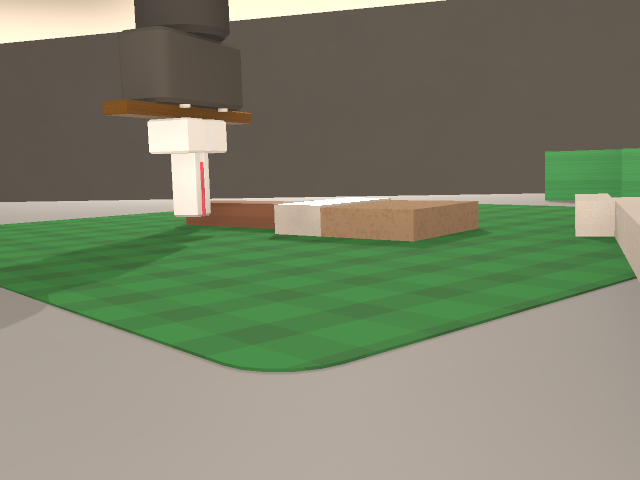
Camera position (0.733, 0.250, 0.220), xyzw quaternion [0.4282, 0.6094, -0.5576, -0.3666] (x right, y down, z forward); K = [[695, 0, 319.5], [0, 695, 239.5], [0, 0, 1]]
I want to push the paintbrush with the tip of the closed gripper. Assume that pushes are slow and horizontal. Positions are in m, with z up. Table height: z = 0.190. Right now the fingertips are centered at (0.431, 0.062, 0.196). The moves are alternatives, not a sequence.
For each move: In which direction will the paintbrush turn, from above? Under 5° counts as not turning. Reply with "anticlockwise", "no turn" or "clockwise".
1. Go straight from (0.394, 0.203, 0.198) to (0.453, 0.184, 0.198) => clockwise
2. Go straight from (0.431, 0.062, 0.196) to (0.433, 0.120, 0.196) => clockwise
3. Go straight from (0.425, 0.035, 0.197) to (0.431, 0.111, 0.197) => clockwise
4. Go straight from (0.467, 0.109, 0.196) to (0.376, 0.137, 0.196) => clockwise
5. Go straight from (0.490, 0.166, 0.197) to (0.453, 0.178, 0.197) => anticlockwise
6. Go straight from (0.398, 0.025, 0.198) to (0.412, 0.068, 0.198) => no turn
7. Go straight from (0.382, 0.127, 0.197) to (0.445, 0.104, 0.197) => anticlockwise
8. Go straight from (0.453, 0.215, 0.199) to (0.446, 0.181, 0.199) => no turn
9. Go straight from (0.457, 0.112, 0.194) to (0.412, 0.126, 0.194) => clockwise
